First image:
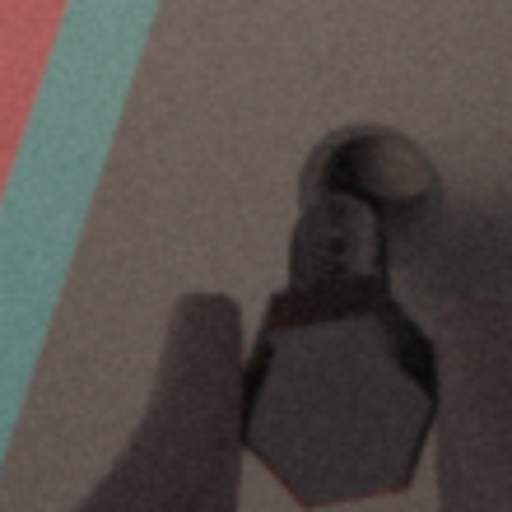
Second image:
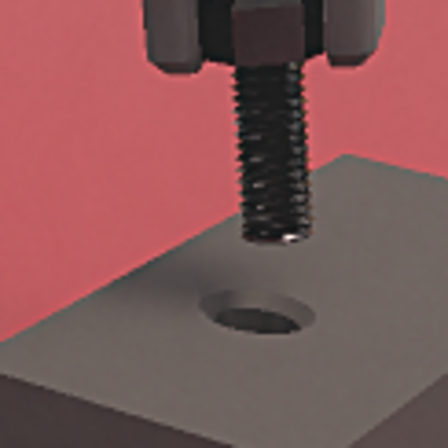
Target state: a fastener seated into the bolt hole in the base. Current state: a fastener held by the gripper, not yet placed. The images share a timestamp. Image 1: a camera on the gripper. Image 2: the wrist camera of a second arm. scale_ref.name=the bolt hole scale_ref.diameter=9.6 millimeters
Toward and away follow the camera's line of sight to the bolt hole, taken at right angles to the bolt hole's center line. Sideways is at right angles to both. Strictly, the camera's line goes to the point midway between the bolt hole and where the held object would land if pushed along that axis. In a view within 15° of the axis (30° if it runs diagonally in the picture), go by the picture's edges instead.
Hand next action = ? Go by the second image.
Tilt the fastener's rear end 10 degrees right and 5 degrees towards the camera, pivoting on its tip. Shift the fastener 1.2 mm left. Then slide it straight in.

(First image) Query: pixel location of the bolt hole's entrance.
(370, 197)

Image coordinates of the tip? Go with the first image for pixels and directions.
(338, 241)

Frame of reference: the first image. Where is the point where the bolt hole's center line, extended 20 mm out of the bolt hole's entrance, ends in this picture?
(327, 290)

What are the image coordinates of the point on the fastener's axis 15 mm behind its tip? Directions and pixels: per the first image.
(338, 333)

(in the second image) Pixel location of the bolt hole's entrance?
(257, 311)

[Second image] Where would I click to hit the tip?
(277, 235)

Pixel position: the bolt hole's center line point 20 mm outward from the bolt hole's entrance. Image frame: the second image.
(277, 135)

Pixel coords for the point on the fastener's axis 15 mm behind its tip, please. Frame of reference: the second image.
(269, 97)

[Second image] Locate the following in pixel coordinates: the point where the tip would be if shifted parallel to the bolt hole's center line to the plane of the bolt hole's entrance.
(268, 311)

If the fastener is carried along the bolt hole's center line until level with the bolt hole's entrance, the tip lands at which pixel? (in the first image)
(357, 203)

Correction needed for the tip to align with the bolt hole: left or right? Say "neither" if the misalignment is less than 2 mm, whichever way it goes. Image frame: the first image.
neither
